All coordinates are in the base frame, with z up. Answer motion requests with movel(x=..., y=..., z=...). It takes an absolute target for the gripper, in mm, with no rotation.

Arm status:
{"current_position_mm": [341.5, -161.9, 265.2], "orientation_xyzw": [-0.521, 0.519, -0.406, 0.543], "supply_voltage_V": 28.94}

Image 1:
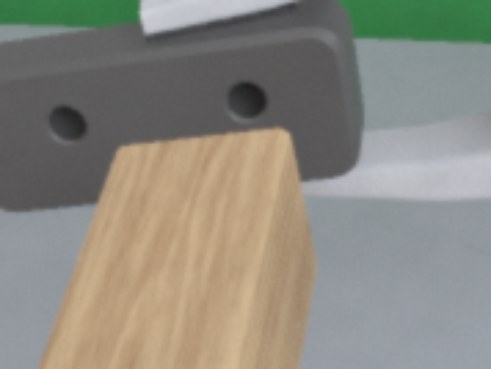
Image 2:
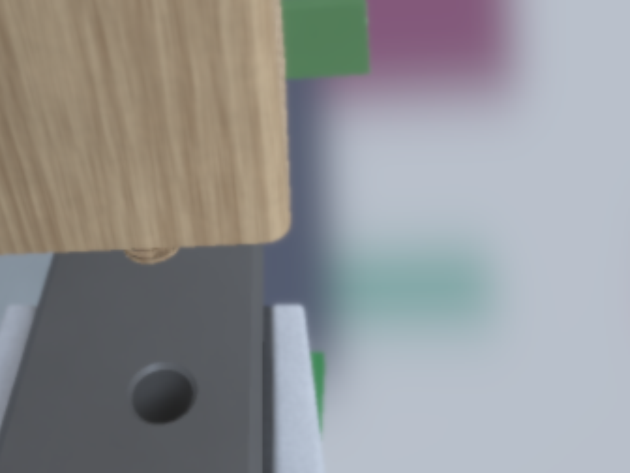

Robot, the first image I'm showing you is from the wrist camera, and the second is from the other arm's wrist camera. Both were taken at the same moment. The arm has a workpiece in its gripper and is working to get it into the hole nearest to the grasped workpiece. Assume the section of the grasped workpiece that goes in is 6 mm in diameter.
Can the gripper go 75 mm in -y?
movel(x=341.5, y=-236.9, z=265.2)
